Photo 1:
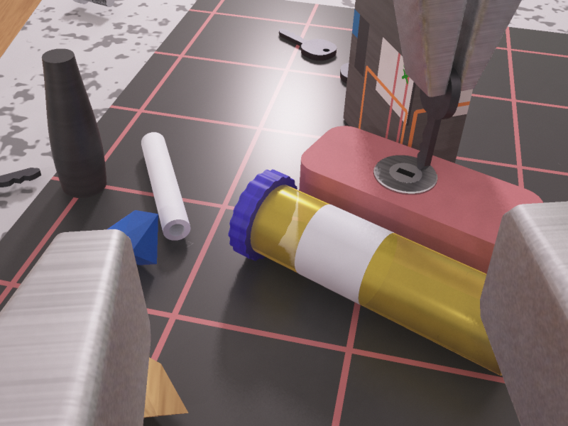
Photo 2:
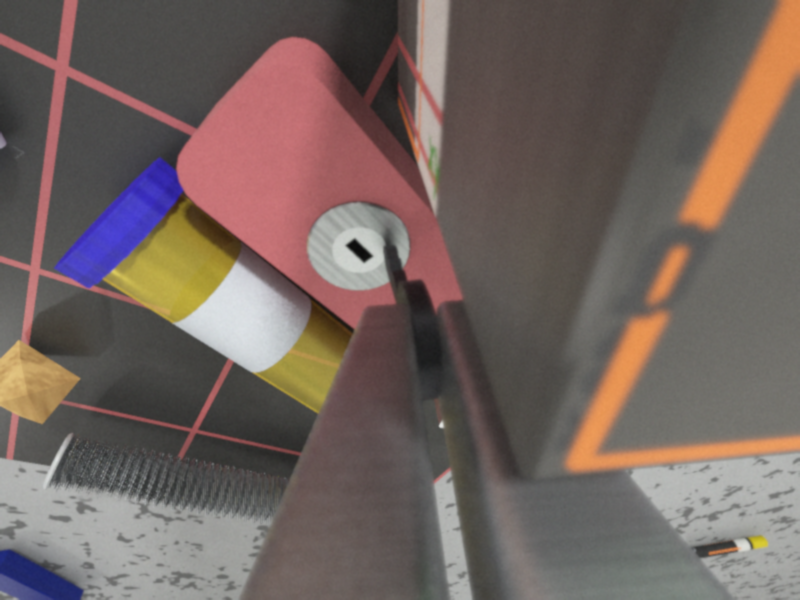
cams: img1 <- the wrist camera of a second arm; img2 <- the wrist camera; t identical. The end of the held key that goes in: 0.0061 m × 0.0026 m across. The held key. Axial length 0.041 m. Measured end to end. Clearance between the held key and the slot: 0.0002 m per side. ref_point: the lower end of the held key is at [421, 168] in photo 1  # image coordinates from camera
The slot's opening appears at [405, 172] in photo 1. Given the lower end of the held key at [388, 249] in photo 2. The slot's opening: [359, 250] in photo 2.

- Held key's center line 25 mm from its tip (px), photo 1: [435, 107]
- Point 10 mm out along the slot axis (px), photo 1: [409, 150]
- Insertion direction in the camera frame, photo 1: [-0.03, 0.76, 0.65]
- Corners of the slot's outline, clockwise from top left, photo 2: [344, 245], [354, 237], [374, 256], [364, 263]
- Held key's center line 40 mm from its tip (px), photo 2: [429, 375]
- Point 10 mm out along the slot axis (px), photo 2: [360, 277]
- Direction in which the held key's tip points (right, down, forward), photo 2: [-0.18, -0.57, 0.80]
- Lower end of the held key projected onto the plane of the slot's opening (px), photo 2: [388, 248]
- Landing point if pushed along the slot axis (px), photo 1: [421, 169]

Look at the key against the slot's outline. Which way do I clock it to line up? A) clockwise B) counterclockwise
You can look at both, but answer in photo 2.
B

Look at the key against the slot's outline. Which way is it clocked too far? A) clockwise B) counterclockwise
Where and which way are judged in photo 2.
A

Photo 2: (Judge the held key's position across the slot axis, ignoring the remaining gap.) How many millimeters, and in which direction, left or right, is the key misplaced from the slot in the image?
7 mm, right

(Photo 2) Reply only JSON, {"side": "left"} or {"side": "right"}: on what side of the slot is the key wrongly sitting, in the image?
{"side": "right"}

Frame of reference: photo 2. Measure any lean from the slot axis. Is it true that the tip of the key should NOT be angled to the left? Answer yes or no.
yes

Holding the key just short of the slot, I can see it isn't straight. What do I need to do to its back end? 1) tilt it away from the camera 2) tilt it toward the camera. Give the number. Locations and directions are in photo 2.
1

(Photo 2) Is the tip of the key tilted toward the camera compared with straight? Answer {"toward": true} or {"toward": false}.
{"toward": false}

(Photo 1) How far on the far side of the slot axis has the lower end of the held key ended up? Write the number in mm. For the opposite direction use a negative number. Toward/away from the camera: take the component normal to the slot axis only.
4

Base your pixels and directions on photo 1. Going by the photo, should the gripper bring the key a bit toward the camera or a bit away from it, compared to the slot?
A bit toward the camera, 4 mm.
